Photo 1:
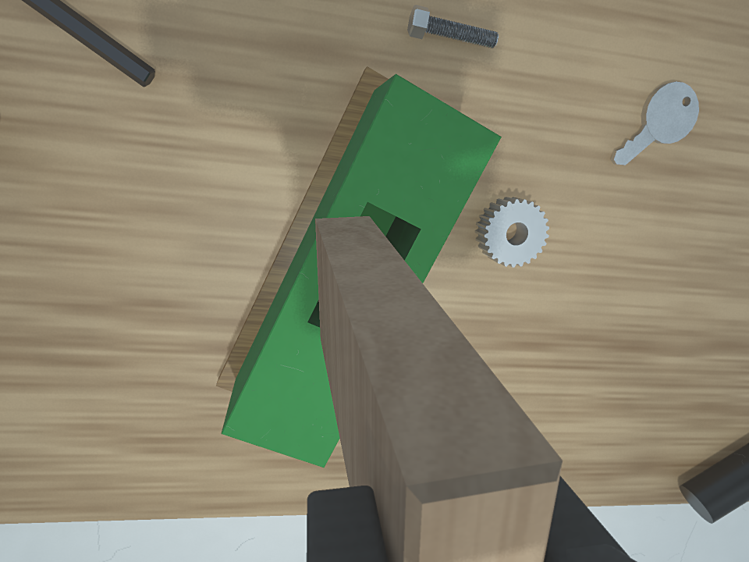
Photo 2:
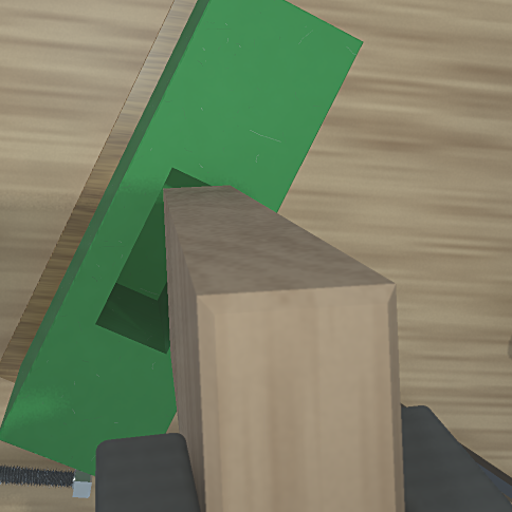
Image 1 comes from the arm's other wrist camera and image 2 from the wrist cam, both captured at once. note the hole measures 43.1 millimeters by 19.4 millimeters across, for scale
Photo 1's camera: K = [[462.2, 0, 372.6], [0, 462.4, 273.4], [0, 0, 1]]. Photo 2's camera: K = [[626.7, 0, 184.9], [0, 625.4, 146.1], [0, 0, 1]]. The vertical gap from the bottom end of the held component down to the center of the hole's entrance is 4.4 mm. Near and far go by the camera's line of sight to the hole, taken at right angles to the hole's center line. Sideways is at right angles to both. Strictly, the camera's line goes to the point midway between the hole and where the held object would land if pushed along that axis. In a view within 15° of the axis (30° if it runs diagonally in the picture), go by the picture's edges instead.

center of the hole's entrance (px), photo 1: (363, 276)
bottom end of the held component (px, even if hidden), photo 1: (343, 278)
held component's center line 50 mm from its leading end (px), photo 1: (376, 366)
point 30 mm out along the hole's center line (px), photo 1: (380, 306)
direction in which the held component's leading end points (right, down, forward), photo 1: [-0.20, -0.36, 0.91]
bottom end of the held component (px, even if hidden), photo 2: (199, 268)
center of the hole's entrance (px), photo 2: (169, 262)
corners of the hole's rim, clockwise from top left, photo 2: (172, 167), (243, 200), (166, 354), (95, 324)
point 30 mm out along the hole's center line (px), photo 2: (181, 308)
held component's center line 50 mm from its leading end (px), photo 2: (226, 335)
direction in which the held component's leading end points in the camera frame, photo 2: [-0.06, -0.02, 1.00]
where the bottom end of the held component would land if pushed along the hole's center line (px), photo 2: (197, 263)
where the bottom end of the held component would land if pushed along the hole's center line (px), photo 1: (342, 275)
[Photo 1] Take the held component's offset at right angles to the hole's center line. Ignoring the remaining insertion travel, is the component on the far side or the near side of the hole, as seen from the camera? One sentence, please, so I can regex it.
It is on the near side.
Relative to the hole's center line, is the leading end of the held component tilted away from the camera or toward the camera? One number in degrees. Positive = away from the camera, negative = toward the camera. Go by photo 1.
-7
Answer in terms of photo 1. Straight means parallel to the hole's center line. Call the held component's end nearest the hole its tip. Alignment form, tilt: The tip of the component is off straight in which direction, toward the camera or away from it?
The tip is off straight by 7° toward the camera.
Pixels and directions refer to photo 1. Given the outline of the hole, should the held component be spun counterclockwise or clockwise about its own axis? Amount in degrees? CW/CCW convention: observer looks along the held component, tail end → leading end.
clockwise, 28°
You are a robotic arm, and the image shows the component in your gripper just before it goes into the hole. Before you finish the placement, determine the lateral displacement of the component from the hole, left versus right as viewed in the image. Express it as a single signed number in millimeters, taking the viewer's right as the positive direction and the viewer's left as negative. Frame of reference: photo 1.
-6.2 mm
